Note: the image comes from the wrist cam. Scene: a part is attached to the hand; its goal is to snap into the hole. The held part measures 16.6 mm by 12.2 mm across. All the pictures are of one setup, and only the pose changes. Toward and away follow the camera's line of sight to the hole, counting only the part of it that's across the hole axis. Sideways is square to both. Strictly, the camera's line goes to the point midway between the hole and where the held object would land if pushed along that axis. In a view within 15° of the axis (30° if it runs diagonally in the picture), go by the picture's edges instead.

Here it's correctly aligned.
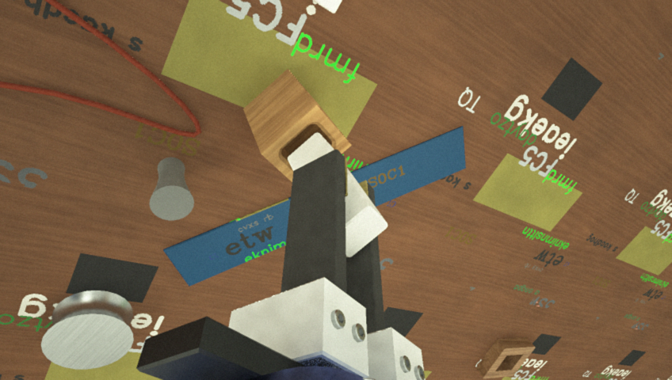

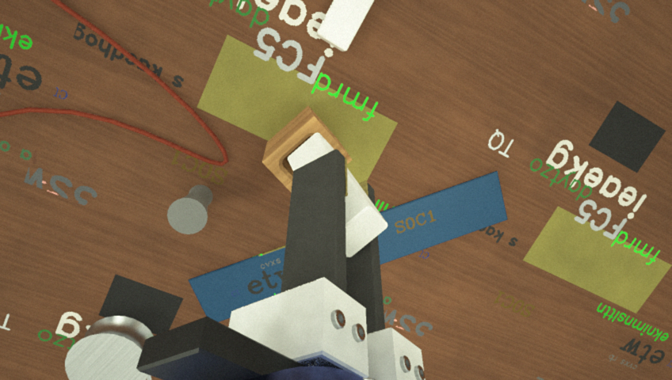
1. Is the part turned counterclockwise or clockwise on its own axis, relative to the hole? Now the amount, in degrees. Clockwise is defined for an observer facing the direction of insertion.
0°

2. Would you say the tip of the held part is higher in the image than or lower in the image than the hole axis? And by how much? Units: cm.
0.49 cm higher

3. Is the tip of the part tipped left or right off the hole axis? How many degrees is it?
13° left

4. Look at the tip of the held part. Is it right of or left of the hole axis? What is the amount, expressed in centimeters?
0.08 cm right
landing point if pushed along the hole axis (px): (309, 149)

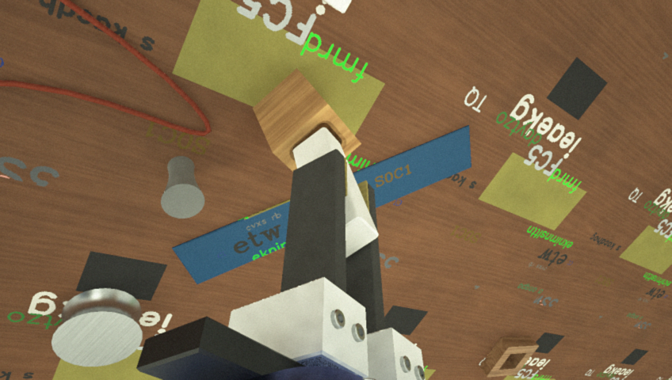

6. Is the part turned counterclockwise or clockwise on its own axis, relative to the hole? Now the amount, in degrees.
0°

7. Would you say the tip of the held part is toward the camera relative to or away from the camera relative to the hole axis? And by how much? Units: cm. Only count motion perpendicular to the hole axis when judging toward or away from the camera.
0.33 cm toward

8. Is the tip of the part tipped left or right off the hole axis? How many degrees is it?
8° right

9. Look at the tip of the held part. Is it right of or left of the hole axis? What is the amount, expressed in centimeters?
0.05 cm left
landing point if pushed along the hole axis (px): (313, 142)

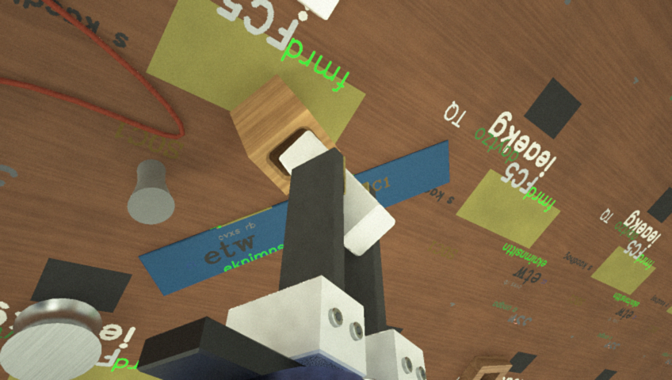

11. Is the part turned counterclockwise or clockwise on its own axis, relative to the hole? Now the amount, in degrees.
4° counterclockwise

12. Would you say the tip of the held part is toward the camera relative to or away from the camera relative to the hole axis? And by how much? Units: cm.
0.06 cm toward

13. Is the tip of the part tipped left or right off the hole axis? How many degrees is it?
4° left

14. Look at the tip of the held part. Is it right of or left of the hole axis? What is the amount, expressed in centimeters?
0.23 cm right
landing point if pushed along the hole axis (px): (300, 150)

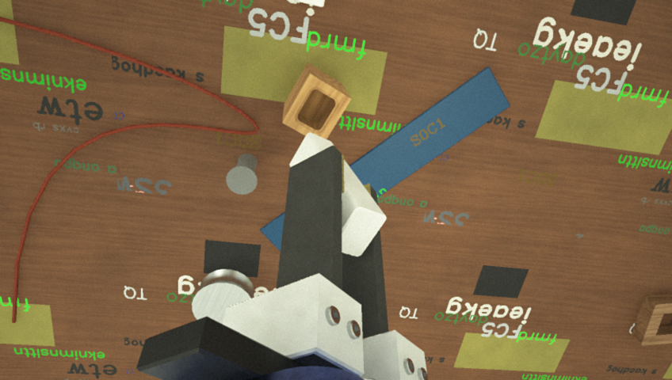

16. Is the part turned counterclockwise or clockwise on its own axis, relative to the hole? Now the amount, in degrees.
1° counterclockwise

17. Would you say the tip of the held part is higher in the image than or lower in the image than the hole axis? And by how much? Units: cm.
0.46 cm lower

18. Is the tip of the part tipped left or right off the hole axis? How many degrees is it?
14° left

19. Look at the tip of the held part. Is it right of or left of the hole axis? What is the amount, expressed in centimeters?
0.52 cm left
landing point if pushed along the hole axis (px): (307, 119)

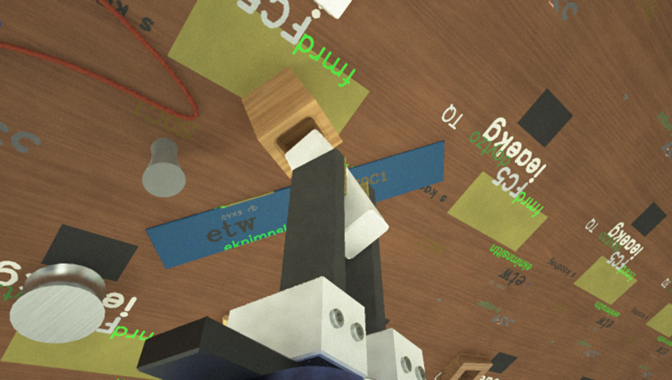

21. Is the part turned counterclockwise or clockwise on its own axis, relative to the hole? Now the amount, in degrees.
7° counterclockwise

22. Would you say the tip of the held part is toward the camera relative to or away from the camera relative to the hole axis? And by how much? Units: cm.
0.37 cm toward

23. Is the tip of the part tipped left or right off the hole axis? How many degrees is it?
0°
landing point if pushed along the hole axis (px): (298, 134)
